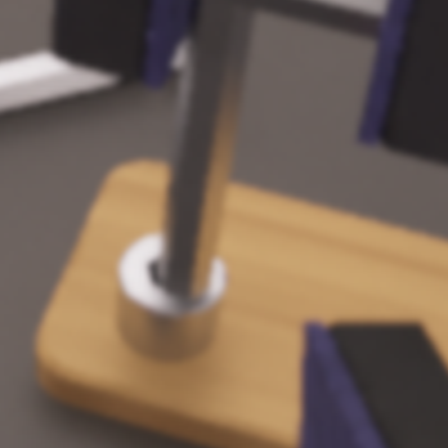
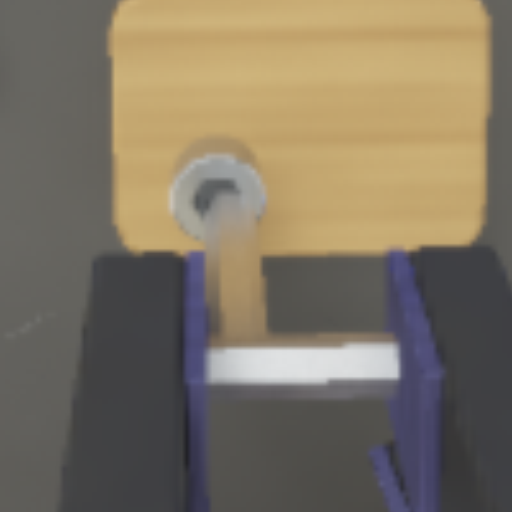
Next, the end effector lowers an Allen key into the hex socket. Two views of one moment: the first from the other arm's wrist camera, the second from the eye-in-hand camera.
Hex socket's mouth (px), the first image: (173, 272)
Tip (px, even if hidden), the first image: (183, 281)
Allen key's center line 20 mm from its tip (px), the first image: (199, 167)
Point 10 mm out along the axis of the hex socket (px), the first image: (180, 216)
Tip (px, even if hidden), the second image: (230, 212)
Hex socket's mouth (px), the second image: (218, 201)
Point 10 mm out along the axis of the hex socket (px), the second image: (219, 227)
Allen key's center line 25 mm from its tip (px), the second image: (234, 282)
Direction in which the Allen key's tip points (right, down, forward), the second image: [-0.05, -0.25, 0.97]
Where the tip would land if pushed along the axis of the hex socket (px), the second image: (230, 211)
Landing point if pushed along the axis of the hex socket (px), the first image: (182, 284)
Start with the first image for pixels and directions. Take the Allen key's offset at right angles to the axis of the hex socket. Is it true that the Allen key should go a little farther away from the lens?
Yes
